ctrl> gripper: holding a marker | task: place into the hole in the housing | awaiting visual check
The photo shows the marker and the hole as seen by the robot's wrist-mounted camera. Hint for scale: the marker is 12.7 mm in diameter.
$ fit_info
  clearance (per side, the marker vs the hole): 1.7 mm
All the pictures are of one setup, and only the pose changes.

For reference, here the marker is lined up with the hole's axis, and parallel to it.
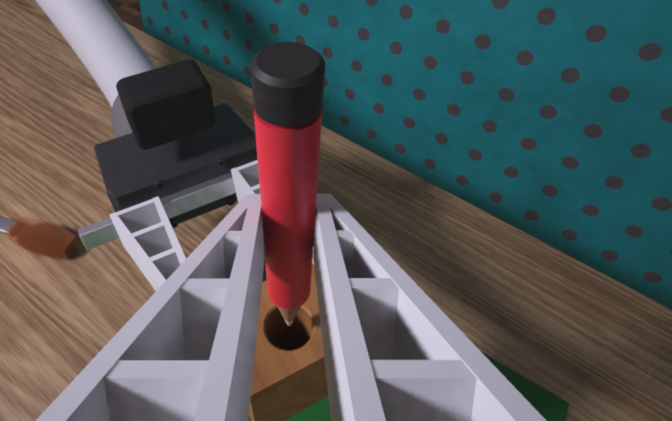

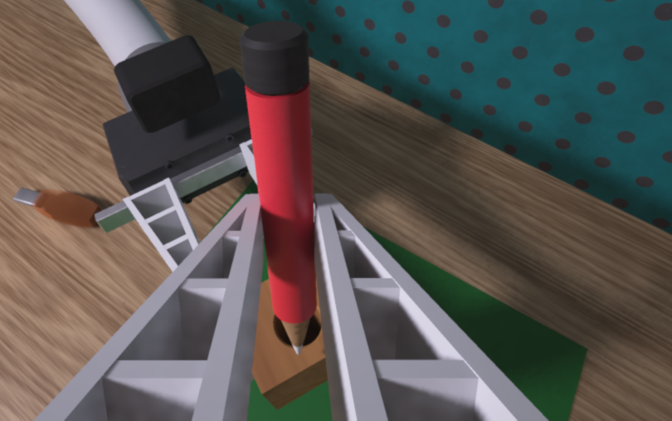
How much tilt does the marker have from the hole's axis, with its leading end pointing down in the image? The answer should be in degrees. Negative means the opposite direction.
+20

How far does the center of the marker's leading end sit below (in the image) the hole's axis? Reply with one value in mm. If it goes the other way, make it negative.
+11

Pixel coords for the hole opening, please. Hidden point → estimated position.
(298, 322)

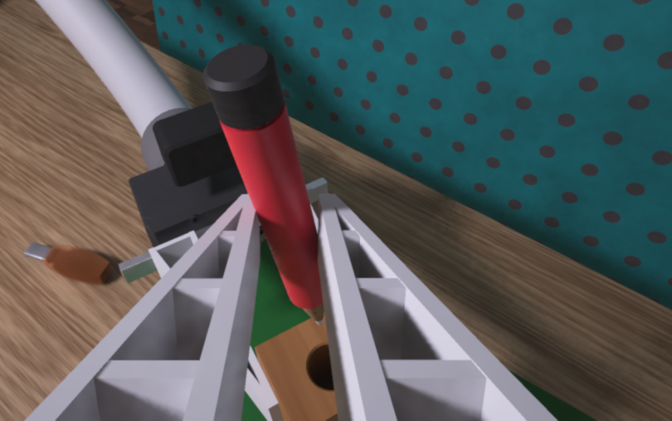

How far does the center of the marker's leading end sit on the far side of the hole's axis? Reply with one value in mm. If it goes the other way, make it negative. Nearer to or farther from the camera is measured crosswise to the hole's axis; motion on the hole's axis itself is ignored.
+6

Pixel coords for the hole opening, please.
(330, 365)

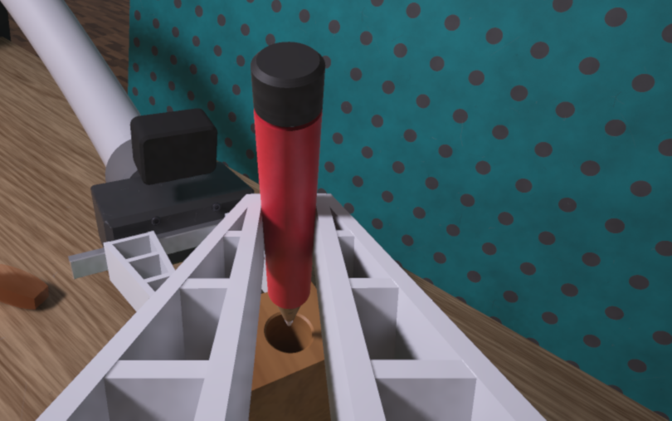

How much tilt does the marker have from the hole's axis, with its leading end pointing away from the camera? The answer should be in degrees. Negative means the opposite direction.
+15

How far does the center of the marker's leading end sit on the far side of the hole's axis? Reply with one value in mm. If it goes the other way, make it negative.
-2

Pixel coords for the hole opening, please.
(289, 331)

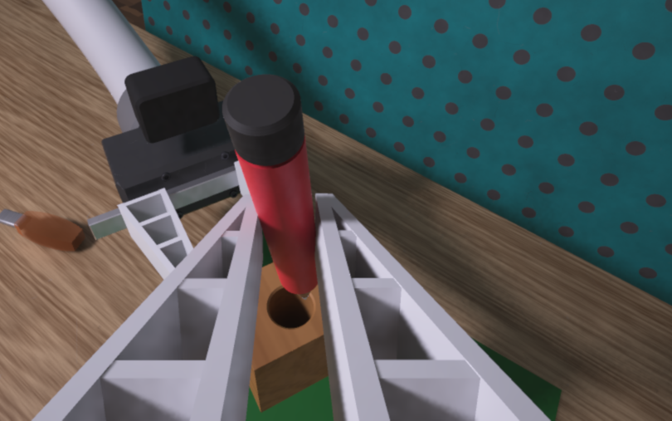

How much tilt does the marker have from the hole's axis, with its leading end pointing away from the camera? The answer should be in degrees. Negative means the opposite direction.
+10

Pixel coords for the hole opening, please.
(291, 305)

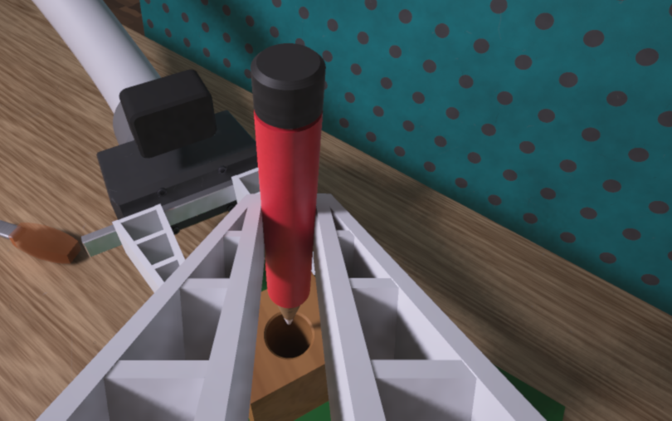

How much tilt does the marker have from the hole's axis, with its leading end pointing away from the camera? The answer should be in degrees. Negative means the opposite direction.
+1

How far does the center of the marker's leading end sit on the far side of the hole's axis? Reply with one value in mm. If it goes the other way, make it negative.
+1

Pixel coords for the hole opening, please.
(289, 334)
